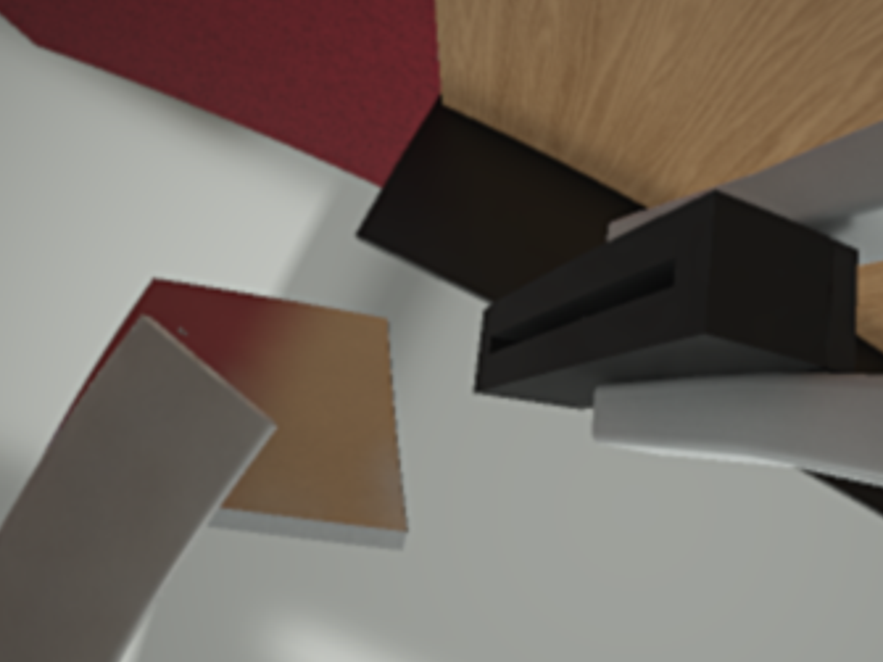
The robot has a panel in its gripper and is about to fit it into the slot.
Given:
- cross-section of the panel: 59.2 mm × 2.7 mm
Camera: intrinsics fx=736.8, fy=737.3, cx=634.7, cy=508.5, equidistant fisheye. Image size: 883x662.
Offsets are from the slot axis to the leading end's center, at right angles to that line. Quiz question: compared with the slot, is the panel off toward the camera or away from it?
Away from it

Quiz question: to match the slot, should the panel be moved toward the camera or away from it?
Toward it

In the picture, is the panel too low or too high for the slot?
It's too low in the picture.

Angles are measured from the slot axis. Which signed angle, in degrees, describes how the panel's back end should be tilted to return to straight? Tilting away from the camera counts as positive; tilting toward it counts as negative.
-4°

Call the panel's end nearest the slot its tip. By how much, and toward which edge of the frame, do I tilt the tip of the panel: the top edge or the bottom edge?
2° toward the top edge
